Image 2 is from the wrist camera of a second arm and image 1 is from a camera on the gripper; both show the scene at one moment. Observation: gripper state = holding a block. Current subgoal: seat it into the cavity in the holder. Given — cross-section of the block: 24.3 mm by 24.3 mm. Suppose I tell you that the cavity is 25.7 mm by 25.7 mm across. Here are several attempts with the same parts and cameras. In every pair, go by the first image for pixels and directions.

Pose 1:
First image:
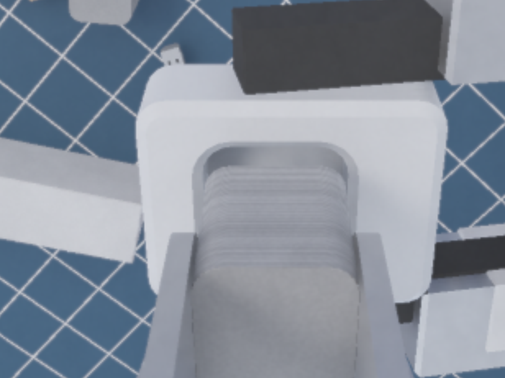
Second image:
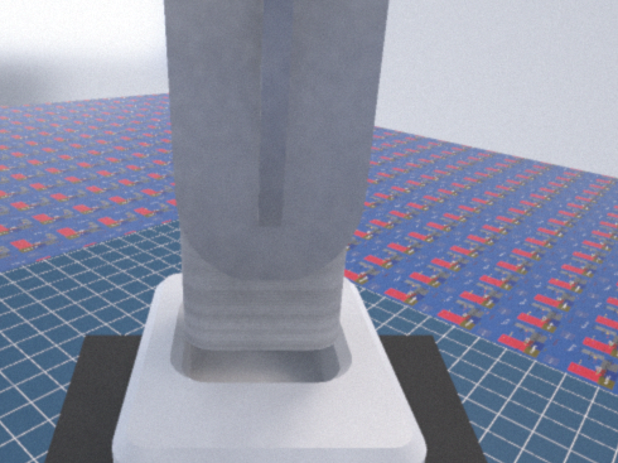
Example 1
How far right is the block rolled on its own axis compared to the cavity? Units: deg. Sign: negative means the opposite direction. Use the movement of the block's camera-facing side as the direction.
0.0
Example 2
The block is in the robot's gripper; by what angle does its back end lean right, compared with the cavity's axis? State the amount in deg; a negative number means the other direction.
0.0
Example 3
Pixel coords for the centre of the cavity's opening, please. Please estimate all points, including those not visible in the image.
[275, 215]

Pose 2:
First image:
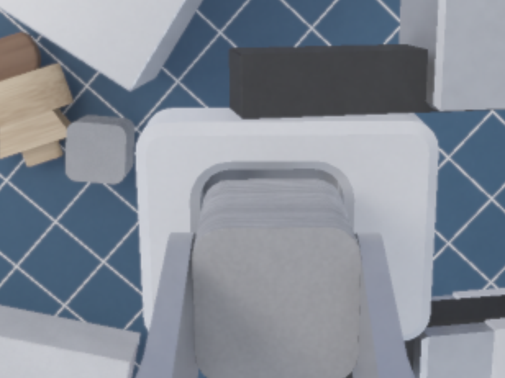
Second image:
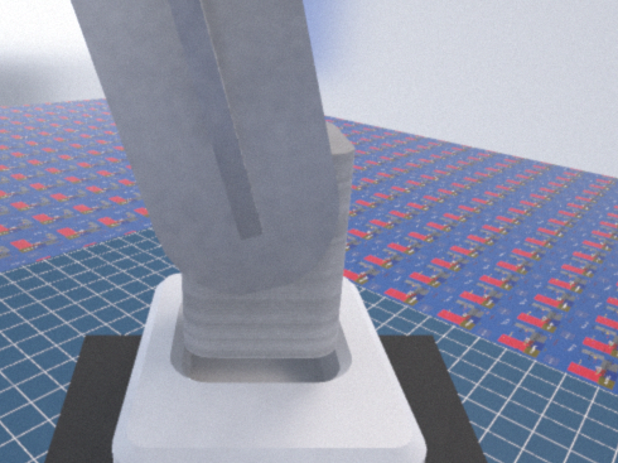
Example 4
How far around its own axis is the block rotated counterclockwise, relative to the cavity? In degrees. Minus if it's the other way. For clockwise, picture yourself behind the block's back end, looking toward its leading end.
0.0
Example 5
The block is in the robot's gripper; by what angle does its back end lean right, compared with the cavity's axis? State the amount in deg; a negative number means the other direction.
0.0
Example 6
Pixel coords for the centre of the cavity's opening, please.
[272, 241]

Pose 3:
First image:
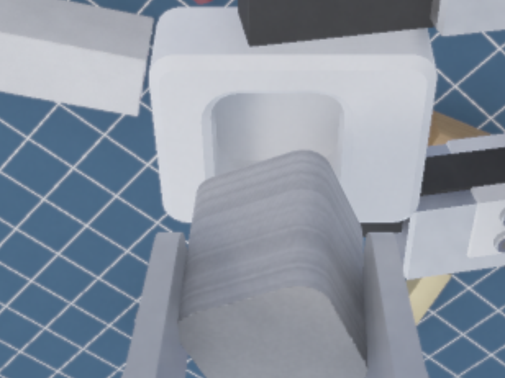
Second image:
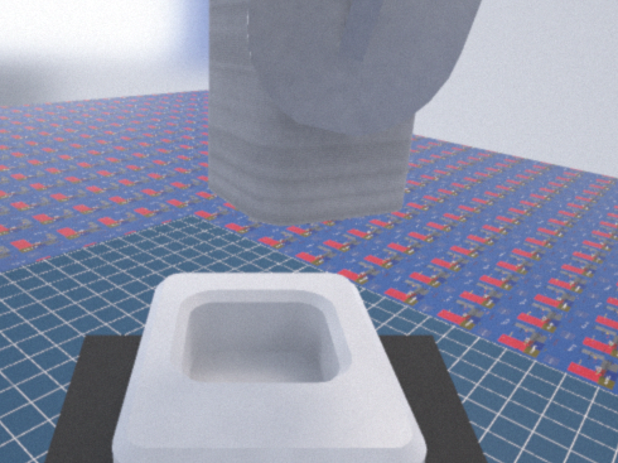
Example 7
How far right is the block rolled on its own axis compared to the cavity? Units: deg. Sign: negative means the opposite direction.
-23.6
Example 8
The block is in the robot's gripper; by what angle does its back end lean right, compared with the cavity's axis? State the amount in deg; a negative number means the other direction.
-2.3
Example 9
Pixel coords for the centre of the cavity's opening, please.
[277, 152]

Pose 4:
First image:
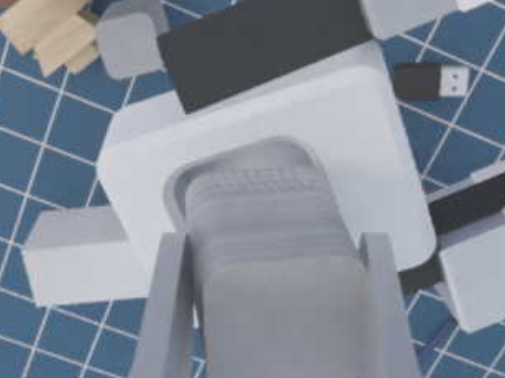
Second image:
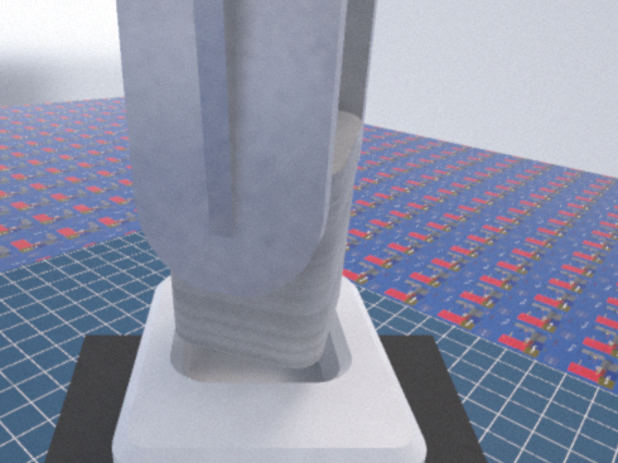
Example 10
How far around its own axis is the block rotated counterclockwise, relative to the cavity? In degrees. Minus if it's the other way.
-19.2
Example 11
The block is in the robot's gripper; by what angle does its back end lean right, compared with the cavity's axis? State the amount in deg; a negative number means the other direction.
9.0
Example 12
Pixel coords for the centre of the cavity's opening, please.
[256, 219]

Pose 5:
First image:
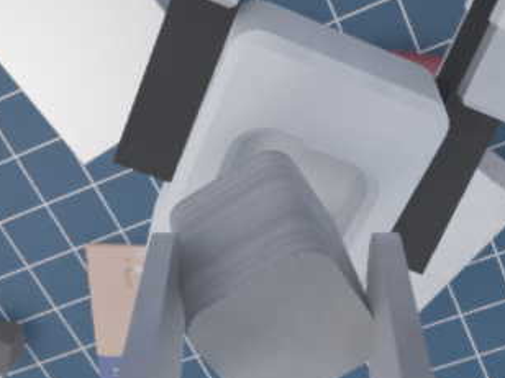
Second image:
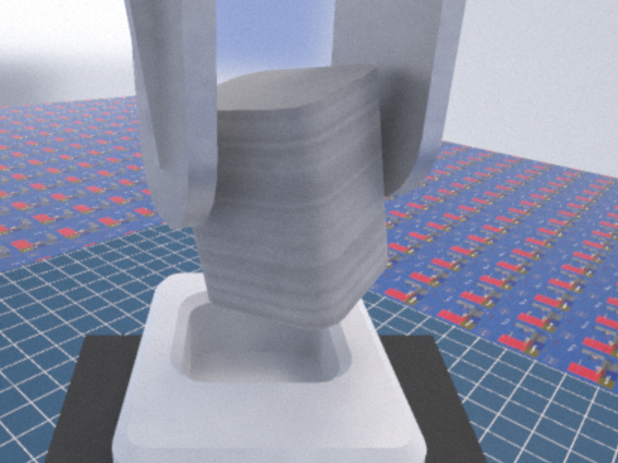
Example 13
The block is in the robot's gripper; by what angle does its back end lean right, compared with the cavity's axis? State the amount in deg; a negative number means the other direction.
10.2
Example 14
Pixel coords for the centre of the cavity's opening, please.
[286, 210]
